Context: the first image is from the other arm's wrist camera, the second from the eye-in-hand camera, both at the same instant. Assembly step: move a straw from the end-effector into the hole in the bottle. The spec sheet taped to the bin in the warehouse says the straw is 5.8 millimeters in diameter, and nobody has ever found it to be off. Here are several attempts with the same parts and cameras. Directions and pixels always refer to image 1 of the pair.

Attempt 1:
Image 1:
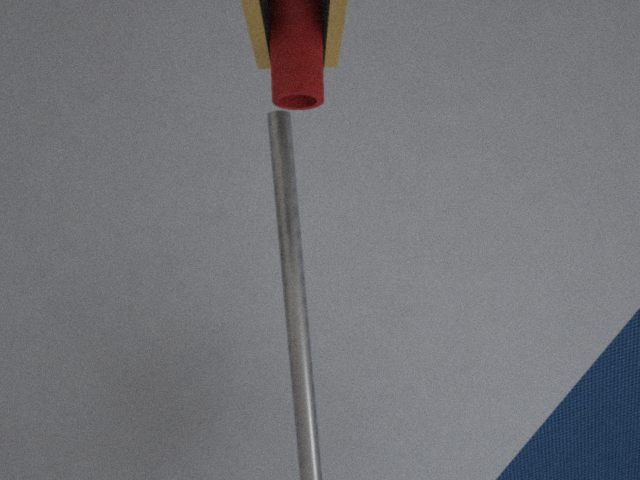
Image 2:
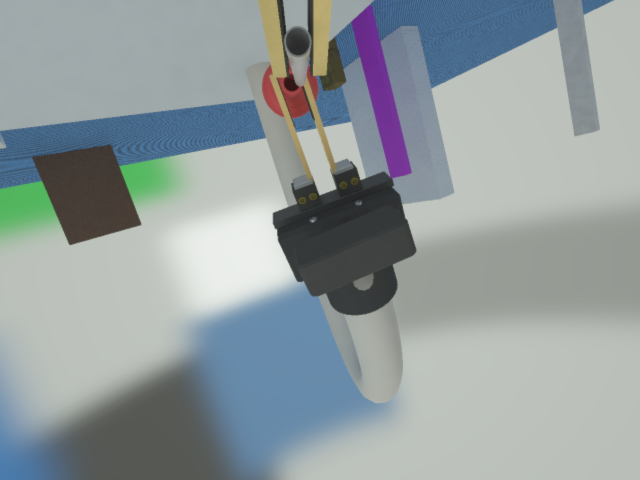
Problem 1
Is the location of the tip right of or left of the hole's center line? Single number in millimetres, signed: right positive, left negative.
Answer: -5
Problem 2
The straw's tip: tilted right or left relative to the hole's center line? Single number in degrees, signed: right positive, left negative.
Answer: -3
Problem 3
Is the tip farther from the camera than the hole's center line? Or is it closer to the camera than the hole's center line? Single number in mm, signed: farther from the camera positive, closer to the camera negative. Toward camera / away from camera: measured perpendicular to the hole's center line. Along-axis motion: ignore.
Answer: -1
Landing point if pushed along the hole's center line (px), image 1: [278, 100]
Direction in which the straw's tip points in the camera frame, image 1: [-0.08, -0.99, -0.06]
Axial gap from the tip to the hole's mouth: 3 mm

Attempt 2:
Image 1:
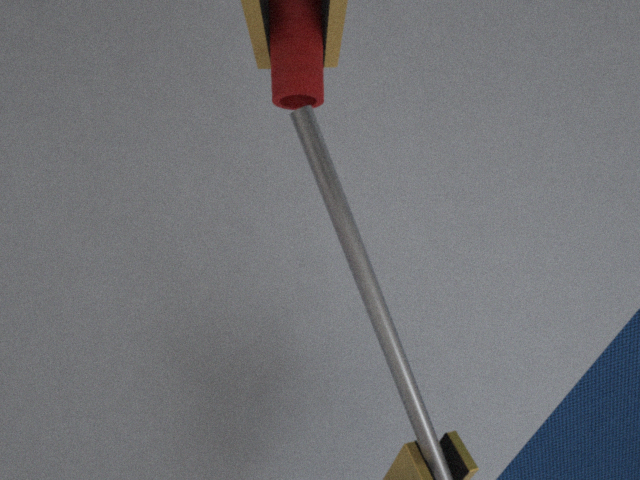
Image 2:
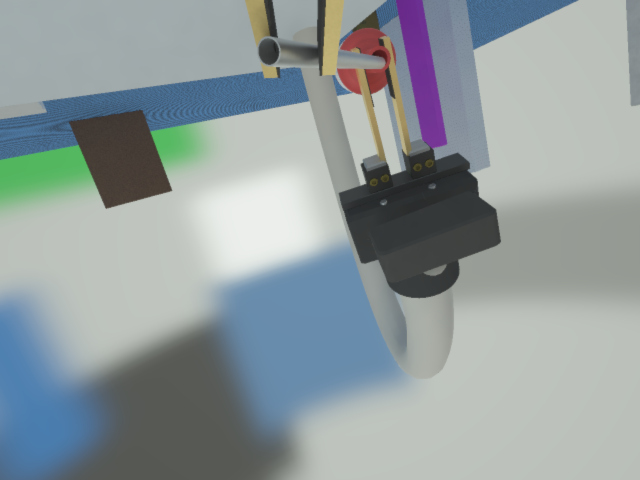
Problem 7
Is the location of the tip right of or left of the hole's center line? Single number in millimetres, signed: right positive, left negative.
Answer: 0
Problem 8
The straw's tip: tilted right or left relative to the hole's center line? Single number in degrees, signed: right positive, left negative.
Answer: -20
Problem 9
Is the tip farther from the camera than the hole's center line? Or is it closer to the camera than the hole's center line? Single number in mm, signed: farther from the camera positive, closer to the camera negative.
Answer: -2
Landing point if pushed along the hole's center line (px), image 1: [300, 98]
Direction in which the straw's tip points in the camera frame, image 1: [-0.37, -0.91, -0.18]
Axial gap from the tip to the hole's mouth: 3 mm

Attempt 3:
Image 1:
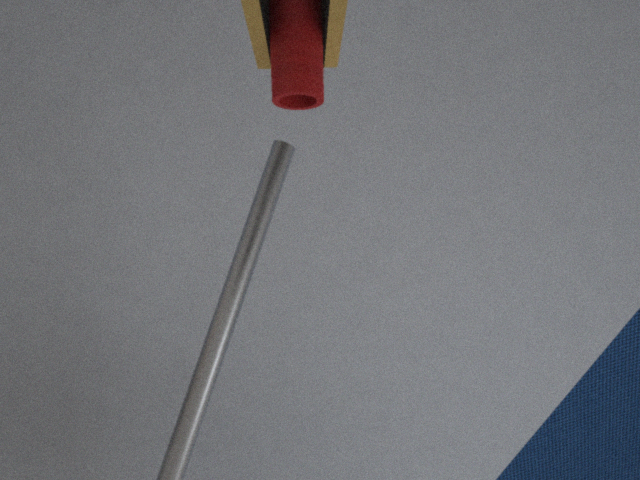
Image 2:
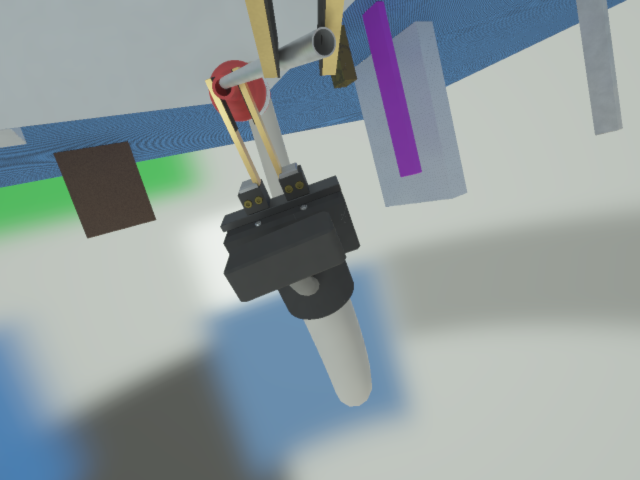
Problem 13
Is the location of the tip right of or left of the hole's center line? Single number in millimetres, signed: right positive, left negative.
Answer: -4
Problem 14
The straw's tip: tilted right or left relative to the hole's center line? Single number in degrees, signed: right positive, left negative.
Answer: +20
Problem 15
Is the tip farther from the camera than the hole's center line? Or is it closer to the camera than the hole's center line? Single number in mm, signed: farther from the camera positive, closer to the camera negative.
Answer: +1
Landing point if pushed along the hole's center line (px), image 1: [283, 102]
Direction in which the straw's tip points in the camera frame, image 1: [0.31, -0.95, 0.08]
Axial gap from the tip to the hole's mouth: 11 mm

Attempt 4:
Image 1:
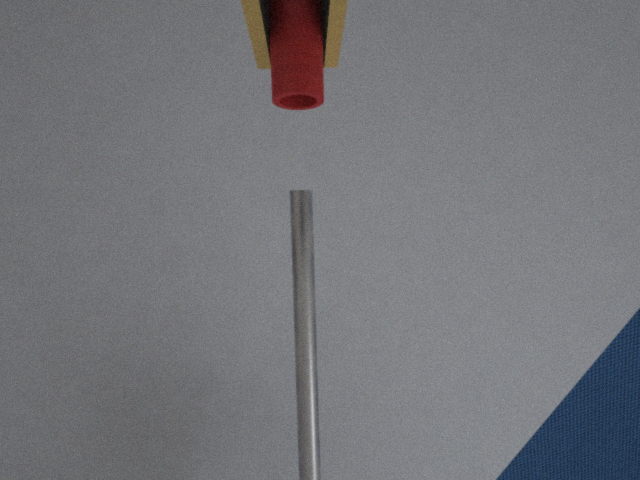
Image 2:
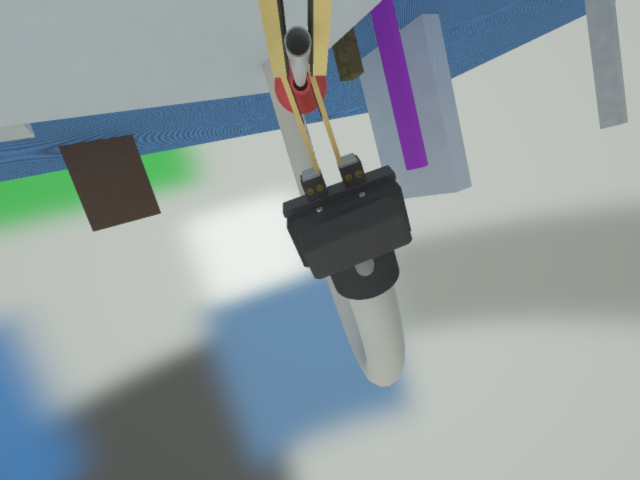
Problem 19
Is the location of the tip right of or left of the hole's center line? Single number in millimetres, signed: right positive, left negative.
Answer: 0
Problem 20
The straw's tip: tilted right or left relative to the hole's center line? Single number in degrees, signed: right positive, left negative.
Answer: 0
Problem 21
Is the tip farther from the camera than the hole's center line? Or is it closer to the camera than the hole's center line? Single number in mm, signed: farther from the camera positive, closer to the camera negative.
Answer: 0
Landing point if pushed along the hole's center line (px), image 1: [298, 101]
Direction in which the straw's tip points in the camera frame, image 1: [-0.03, -1.00, -0.06]
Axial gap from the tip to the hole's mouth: 22 mm

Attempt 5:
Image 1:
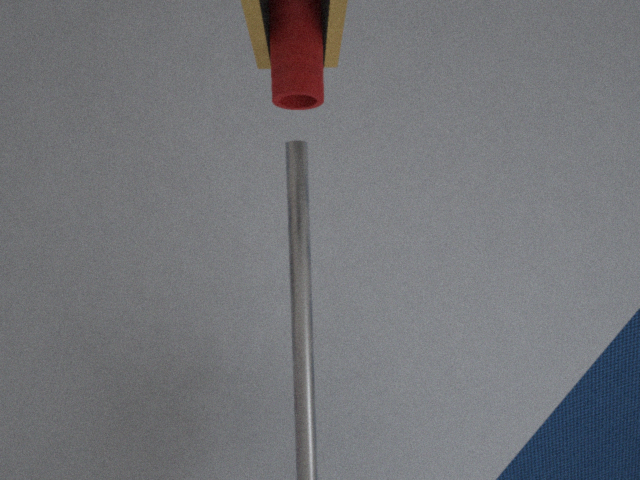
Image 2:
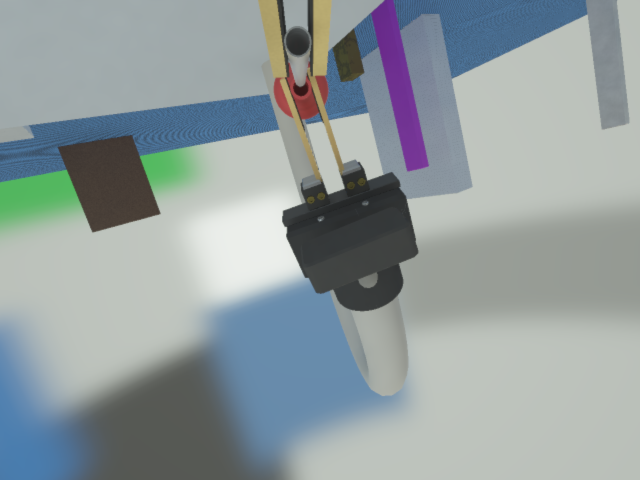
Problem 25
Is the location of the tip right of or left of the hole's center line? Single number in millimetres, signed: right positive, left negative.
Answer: -1
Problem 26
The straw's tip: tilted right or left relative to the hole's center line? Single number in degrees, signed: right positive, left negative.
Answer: 0
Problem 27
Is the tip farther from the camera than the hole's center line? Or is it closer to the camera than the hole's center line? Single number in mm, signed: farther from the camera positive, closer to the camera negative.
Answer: +3
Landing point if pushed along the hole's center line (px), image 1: [295, 106]
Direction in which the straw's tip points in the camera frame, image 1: [-0.03, -1.00, -0.06]
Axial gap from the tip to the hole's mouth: 9 mm

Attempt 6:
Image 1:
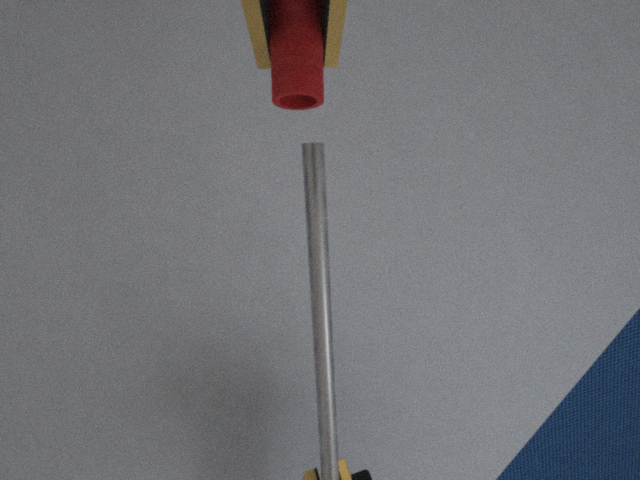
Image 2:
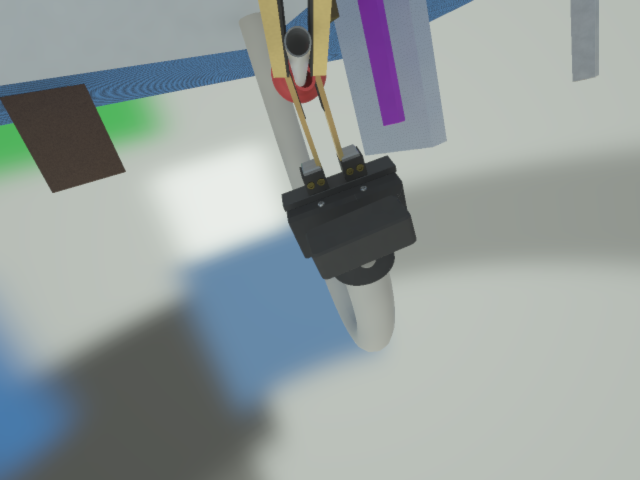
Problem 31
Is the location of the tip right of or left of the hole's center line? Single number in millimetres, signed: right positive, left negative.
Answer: +3
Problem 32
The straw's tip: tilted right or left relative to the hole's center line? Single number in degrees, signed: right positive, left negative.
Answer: -2
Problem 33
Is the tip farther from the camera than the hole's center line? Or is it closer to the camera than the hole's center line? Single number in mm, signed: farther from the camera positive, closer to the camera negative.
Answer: +1
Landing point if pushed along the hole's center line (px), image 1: [311, 103]
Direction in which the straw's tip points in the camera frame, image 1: [-0.05, -0.97, -0.22]
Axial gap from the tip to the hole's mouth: 10 mm
